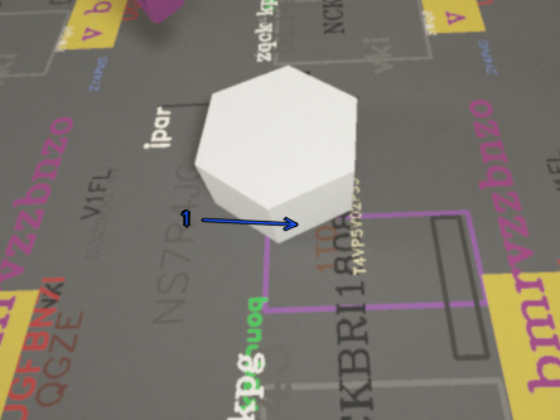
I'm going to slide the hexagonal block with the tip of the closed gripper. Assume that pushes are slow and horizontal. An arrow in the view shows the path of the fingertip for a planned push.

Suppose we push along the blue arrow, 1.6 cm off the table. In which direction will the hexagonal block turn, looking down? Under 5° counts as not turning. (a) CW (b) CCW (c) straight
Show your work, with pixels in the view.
The push goes from (203, 220) to (295, 224).
In the view, it goes mostly right.
The center of mass is at (283, 152).
The push's line passes below the center of mass.
Pushing right, below the center of mass, turns it counterclockwise.
Answer: b
